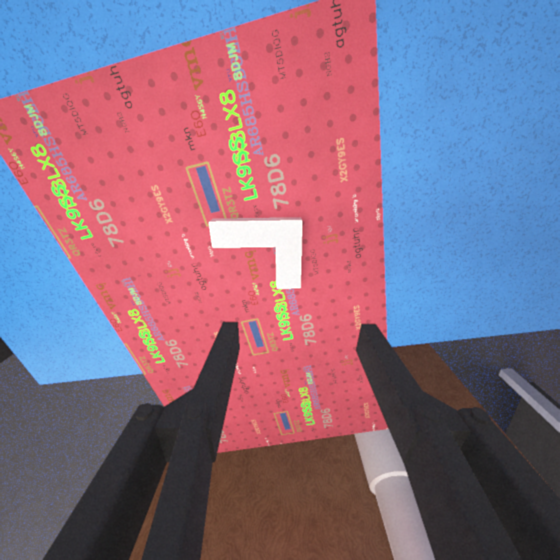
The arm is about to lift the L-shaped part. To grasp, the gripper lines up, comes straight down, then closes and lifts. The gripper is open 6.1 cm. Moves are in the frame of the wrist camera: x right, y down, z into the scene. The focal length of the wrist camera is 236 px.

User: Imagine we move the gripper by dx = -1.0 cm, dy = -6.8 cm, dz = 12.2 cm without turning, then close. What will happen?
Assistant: A finger hits the L-shaped part on the way in.

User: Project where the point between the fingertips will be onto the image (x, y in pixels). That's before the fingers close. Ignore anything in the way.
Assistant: (279, 242)
